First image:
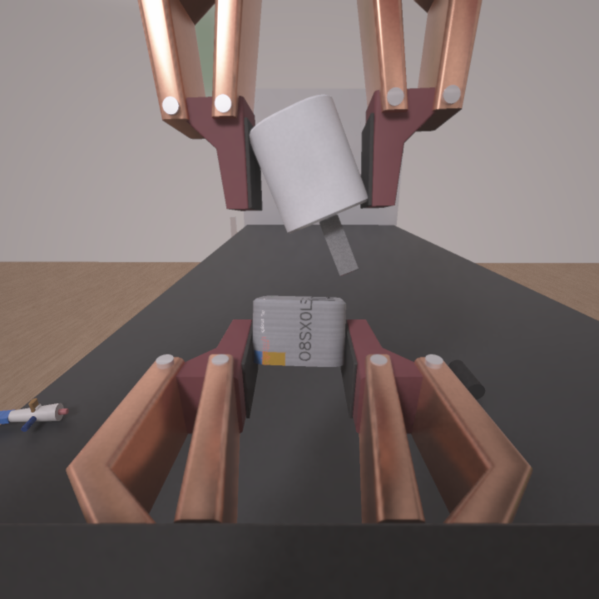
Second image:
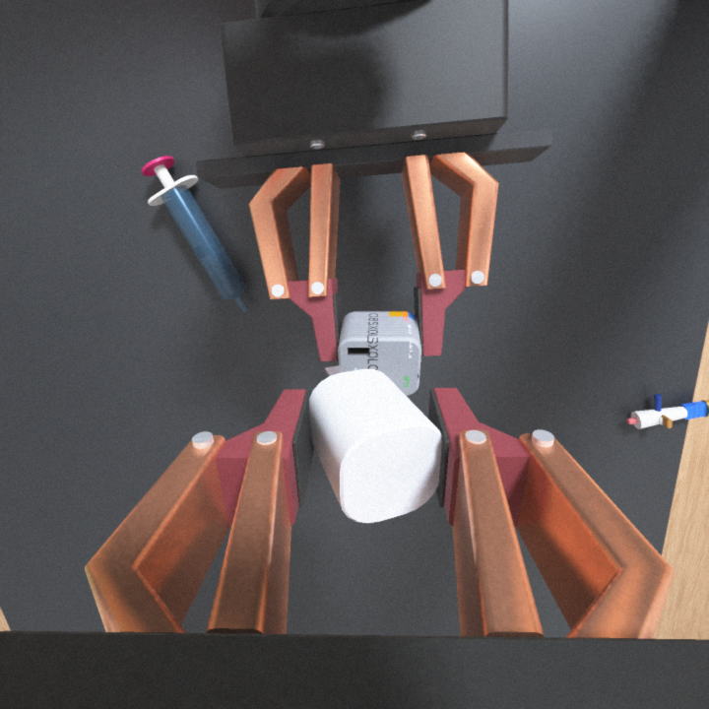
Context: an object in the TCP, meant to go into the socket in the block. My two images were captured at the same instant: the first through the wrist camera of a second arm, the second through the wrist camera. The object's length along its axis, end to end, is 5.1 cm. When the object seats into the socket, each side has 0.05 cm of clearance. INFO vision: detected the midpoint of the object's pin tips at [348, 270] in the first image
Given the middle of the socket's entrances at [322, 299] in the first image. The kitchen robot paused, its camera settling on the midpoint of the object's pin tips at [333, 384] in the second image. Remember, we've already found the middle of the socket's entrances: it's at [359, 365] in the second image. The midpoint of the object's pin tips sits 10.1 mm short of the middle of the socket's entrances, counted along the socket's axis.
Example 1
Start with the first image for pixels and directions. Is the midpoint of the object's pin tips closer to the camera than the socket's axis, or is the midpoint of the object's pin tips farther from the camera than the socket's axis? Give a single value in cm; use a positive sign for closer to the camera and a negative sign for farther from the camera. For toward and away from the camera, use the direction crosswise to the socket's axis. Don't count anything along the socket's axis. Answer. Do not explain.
-0.1
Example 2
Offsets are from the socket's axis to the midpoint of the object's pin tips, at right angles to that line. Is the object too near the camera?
No
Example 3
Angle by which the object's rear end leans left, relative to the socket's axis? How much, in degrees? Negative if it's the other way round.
23
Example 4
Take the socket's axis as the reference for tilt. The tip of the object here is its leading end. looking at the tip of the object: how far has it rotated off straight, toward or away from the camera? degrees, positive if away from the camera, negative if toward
+11°
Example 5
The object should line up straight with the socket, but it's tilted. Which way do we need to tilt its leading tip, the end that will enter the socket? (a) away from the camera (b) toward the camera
b
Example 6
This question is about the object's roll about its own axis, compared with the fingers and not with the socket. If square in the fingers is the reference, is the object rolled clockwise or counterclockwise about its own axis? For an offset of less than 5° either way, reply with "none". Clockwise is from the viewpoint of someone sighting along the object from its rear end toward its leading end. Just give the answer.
none
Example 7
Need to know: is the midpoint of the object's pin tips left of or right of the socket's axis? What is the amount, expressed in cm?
Right, 0.9 cm
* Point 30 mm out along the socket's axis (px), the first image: [324, 210]
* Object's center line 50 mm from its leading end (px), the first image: [291, 123]
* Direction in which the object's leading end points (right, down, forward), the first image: [0.38, 0.90, 0.19]
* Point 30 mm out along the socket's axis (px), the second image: [354, 422]
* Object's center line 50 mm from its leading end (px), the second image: [393, 474]
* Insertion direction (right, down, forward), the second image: [0.06, -0.56, 0.83]
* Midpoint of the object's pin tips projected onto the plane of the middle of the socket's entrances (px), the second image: [336, 367]
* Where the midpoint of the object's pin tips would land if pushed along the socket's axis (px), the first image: [347, 299]
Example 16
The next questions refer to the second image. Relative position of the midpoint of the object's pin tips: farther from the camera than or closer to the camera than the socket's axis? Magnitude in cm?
Farther, 0.2 cm
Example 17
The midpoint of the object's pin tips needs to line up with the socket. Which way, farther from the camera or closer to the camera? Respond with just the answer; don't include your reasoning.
Closer
